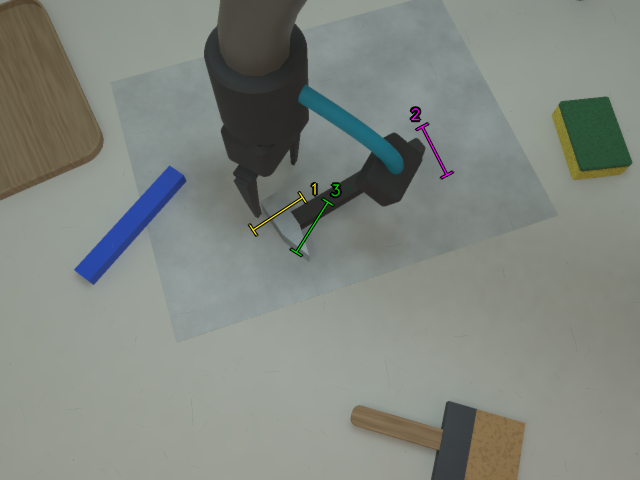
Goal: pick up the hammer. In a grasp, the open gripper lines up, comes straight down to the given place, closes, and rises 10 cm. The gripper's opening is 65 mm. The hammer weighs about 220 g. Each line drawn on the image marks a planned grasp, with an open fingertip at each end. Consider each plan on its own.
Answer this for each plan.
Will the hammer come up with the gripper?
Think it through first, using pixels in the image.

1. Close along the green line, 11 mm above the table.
Open fingertips: (296, 252) and (327, 202)
Way in: a finger hits the hammer at (329, 201).
Answer: No.

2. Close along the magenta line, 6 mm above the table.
Open fingertips: (422, 126) and (446, 174)
Way in: clear.
Between the pads: nothing. They close 9 mm to the side of it.
Answer: No.
